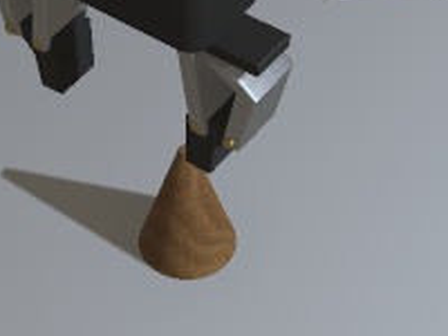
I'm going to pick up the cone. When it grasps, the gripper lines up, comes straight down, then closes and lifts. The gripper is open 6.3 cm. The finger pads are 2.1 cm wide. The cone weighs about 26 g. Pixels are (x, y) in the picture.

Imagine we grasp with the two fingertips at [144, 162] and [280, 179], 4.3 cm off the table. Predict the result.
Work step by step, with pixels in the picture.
Way in: clear.
The fingers overlap it by 2.2 cm from their tips.
Width at the pads: 1.9 cm
Once gripped, the pads press on it about 15° from head-on.
Weight: about 26 g
Center of mass: [187, 215], 0.4 cm horizontally from the middle of where it's gripped
The pads can hold that.
Answer: It's held firmly, and lifts cleanly.
